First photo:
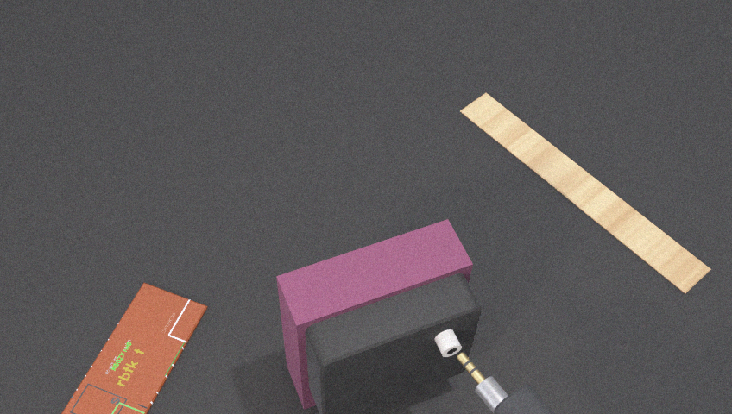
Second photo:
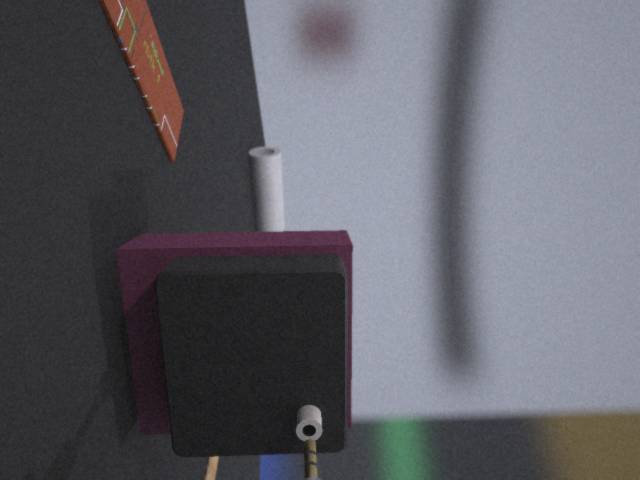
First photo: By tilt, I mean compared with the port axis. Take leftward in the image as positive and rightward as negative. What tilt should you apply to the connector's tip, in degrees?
-12°
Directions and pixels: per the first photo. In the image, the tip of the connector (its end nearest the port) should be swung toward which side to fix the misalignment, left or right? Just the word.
right
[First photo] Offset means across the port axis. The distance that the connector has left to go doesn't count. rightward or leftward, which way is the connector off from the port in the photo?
rightward
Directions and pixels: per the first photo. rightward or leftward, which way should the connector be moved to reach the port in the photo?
leftward
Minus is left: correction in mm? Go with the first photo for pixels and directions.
-2.0 mm
